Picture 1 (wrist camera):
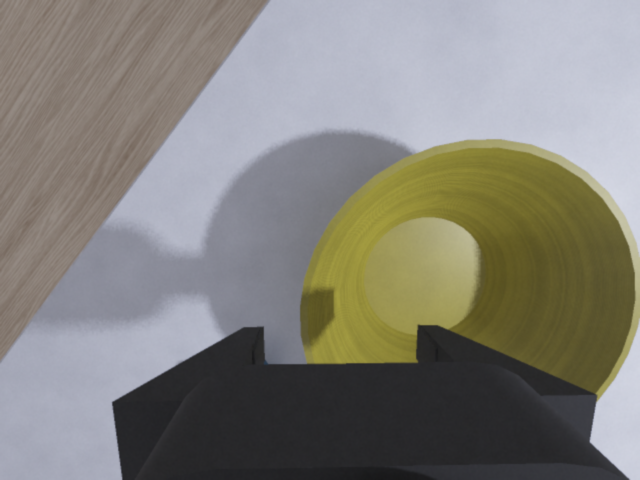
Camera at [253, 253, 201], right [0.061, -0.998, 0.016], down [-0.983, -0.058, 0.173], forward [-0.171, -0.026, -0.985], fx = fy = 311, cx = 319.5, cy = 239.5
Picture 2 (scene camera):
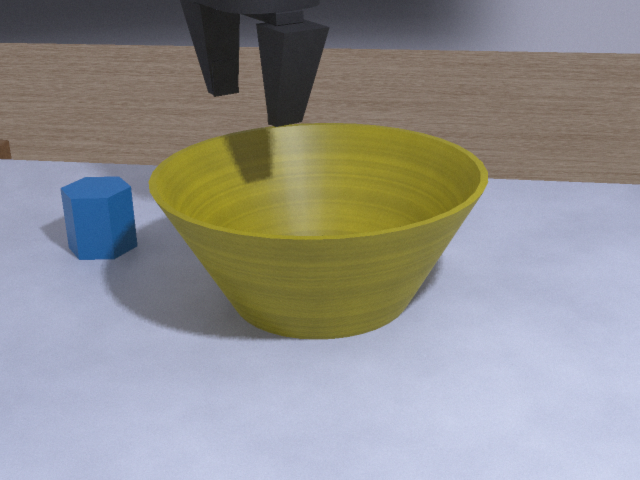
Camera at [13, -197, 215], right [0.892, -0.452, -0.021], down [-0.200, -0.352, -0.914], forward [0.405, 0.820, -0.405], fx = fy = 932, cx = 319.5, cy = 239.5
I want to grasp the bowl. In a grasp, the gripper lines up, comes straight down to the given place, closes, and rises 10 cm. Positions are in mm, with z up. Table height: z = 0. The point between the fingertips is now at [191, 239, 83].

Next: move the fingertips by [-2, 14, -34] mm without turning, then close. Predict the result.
It swings in the fingers, since they grip too far from its center of mass.

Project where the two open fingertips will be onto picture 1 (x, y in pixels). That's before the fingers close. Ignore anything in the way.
[246, 312] and [367, 311]

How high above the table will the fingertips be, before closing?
49 mm
